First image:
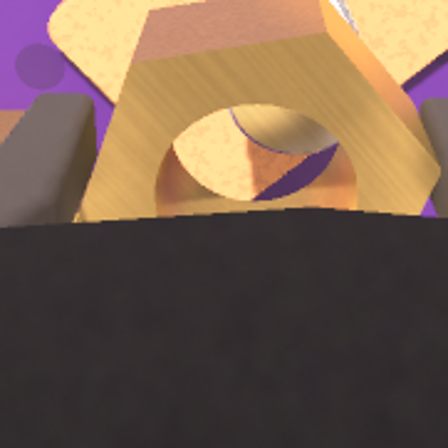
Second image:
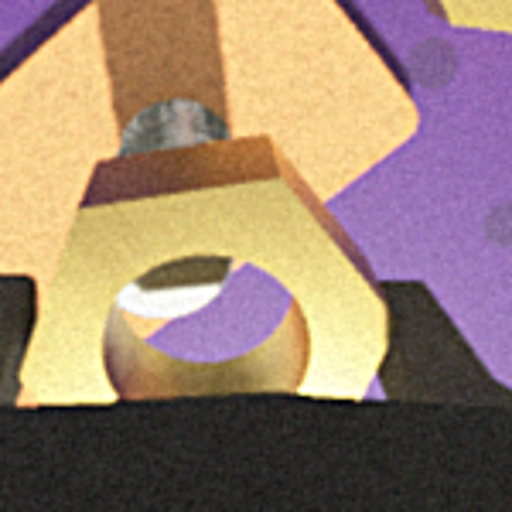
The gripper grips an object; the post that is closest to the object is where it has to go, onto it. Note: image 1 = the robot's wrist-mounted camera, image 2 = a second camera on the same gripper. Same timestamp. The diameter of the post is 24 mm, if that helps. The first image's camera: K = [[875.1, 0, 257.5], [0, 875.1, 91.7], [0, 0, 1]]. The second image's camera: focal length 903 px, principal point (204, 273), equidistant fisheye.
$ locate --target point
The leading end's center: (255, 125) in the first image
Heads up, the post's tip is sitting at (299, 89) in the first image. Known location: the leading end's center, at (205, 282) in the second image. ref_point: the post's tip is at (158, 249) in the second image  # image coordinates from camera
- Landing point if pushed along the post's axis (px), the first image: (252, 91)
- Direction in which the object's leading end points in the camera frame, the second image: [-0.01, -0.38, 0.92]
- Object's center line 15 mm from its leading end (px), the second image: (205, 332)
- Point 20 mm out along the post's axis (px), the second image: (147, 306)
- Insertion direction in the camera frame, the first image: [-0.04, -0.38, 0.92]
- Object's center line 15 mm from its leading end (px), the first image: (256, 176)
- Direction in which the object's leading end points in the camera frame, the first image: [-0.01, -0.38, 0.92]
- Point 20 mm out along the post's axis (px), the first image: (311, 147)
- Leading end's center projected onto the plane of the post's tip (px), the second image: (207, 249)
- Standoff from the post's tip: 12.4 mm
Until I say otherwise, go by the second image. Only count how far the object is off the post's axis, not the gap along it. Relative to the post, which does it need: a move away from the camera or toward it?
away
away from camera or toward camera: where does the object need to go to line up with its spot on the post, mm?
away from camera, 1.1 mm
